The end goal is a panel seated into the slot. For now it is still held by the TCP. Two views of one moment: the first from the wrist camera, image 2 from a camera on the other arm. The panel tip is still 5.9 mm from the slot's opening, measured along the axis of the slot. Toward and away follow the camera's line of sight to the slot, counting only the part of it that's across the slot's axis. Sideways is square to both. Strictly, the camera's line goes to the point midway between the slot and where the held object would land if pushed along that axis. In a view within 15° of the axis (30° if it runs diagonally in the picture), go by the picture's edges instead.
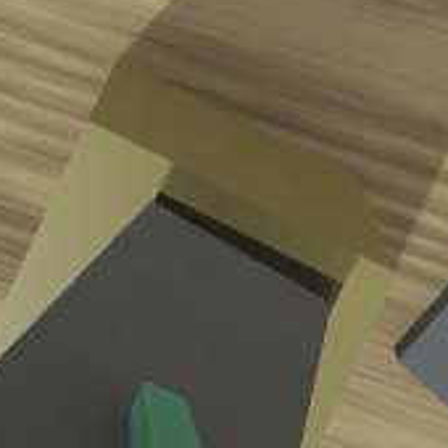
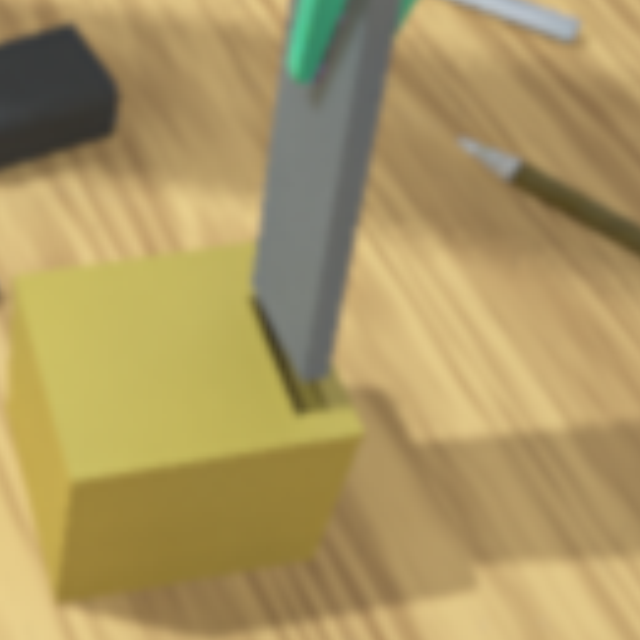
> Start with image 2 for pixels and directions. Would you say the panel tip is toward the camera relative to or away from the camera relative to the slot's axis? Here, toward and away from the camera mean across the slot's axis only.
Away
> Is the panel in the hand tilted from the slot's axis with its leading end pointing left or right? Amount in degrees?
6° right
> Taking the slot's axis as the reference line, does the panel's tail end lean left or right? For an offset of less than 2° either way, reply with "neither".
Left
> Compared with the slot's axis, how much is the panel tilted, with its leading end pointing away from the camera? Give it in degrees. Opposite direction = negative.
-9
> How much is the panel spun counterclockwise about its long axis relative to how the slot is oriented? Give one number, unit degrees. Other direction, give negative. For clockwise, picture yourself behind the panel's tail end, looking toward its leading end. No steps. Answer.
0
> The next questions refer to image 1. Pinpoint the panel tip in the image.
(231, 267)
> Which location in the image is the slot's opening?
(240, 257)
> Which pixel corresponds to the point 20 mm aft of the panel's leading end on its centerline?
(210, 306)
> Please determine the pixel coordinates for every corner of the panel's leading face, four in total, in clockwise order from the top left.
(151, 200), (331, 303), (315, 338), (136, 233)
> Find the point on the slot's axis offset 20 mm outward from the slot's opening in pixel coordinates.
(243, 306)
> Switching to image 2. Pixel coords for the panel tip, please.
(288, 329)
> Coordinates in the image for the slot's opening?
(287, 351)
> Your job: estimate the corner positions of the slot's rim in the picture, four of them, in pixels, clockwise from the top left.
(247, 295), (278, 291), (329, 410), (295, 415)
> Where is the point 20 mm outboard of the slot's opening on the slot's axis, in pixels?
(304, 295)
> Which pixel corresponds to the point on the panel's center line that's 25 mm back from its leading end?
(302, 242)
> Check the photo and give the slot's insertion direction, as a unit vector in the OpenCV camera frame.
[-0.01, 0.63, 0.78]
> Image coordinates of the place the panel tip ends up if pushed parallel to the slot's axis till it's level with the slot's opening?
(283, 345)
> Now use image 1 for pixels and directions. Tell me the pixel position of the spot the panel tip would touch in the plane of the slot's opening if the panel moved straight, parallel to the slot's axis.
(231, 254)
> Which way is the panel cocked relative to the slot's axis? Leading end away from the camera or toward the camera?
Away
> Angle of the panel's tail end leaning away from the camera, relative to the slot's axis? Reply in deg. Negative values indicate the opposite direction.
-4
